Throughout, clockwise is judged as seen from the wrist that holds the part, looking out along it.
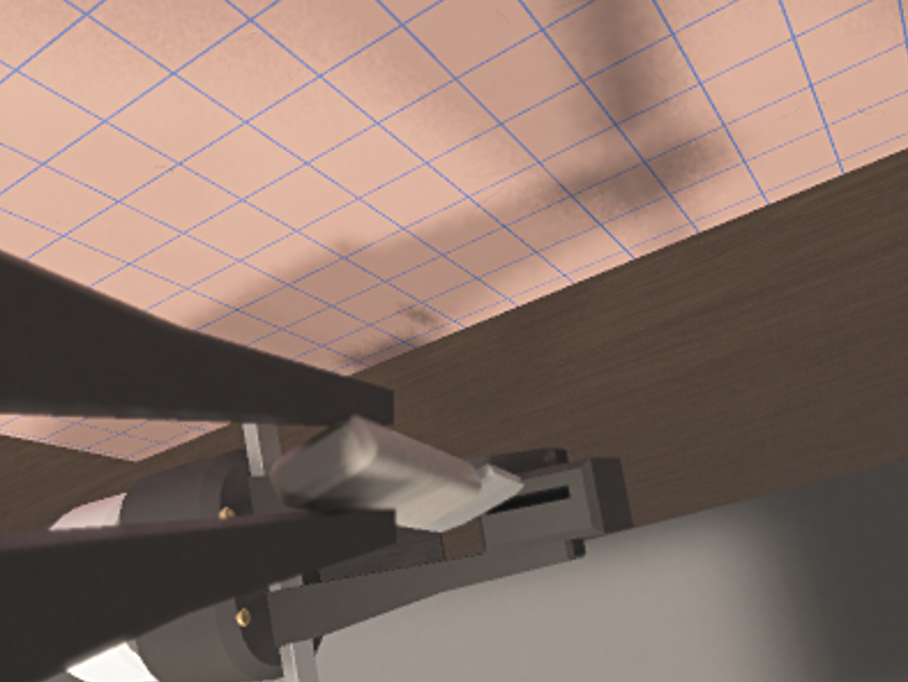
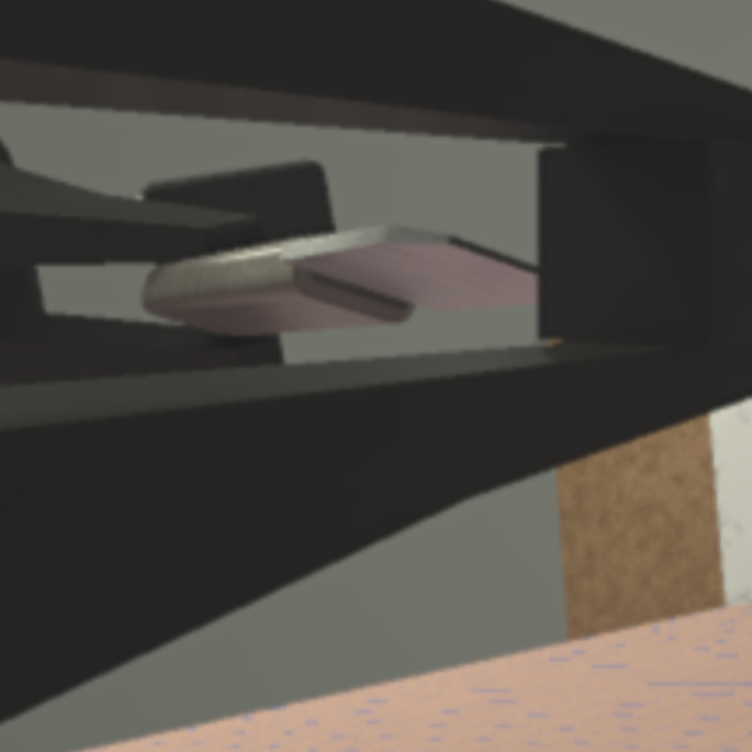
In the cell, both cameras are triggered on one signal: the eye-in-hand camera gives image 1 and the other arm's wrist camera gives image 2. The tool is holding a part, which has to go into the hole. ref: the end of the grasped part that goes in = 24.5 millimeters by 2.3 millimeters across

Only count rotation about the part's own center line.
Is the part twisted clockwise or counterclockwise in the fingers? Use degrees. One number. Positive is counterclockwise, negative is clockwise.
29

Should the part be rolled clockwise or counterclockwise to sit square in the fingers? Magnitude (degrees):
29 degrees clockwise
